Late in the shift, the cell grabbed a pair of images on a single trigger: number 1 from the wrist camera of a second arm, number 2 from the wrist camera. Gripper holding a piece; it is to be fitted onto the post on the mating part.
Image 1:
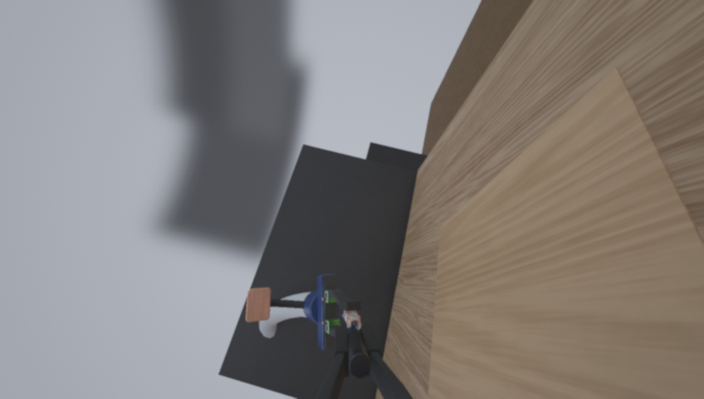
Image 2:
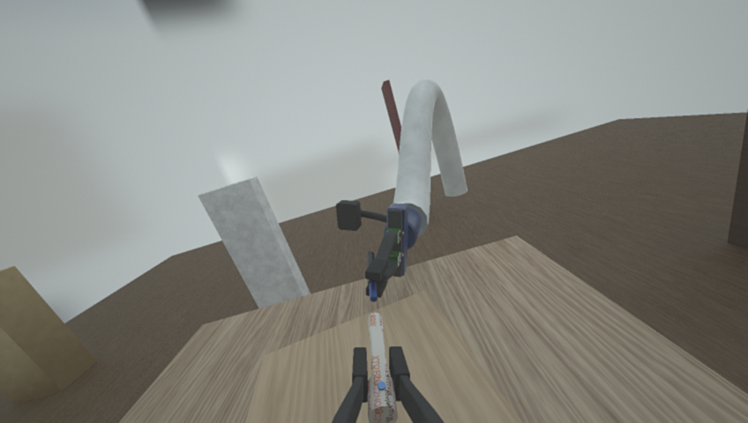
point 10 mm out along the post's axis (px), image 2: (374, 306)
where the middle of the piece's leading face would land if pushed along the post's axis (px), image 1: (356, 329)
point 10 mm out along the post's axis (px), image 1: (353, 327)
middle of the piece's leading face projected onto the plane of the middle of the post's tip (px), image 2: (373, 301)
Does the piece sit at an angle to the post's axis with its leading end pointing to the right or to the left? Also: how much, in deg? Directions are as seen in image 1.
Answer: right, 2°
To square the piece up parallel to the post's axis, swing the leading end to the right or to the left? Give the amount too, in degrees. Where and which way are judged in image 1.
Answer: left, 2°
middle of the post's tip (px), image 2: (373, 299)
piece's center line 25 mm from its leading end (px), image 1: (353, 320)
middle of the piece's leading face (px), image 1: (354, 324)
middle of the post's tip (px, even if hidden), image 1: (353, 329)
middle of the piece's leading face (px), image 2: (375, 318)
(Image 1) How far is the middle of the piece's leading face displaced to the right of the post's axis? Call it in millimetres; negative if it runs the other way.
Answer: 2.3
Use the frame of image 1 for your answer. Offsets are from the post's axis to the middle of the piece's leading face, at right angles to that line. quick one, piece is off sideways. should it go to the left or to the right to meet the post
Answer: to the left
